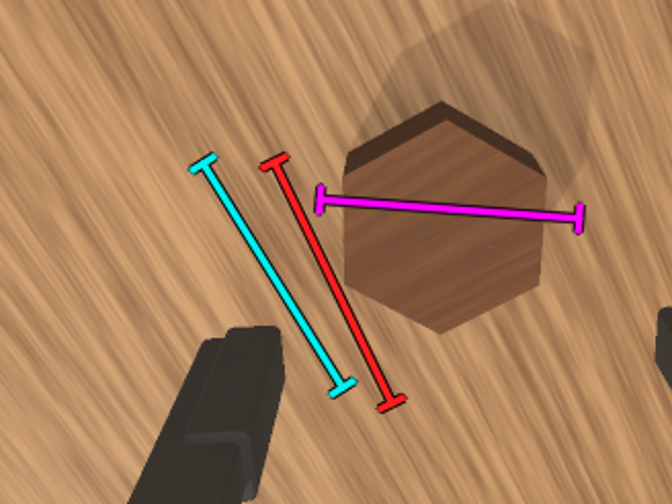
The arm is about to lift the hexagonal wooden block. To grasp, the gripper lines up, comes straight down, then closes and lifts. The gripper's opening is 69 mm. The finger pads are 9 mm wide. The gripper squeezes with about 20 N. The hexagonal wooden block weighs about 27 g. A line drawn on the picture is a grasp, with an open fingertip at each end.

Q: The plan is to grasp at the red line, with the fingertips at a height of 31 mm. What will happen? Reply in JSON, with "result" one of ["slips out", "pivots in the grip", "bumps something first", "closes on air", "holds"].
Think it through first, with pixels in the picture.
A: Open fingertips: [274, 162] and [391, 403]
Way in: clear.
Between the pads: nothing. They close 10 mm short of it.
Answer: {"result": "closes on air"}
